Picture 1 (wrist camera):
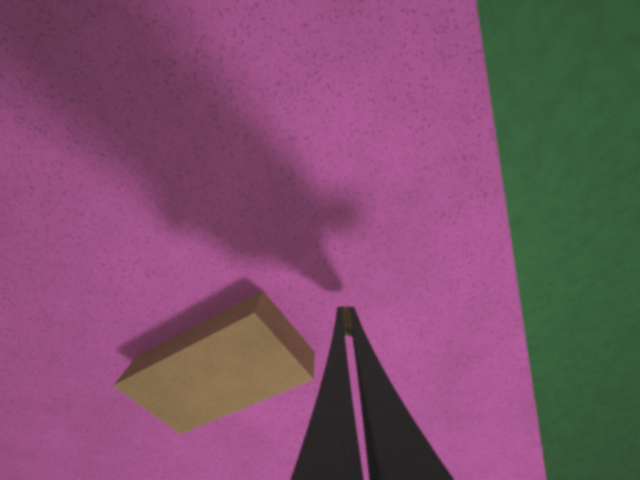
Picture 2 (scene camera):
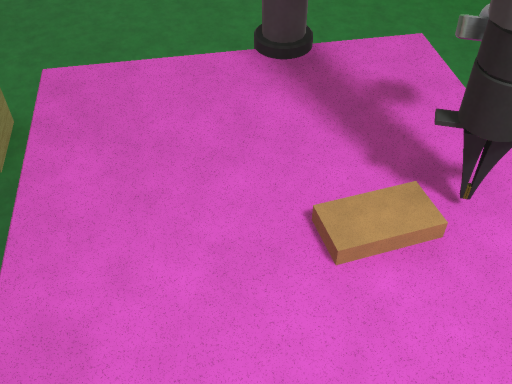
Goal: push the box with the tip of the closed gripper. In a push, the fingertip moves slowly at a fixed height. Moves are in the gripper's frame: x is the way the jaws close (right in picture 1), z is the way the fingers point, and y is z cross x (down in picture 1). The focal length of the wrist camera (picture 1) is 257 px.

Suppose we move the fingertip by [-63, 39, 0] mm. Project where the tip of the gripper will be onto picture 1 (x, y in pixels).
[247, 356]

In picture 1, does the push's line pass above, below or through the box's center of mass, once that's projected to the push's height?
Through it

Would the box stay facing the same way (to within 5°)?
Yes.
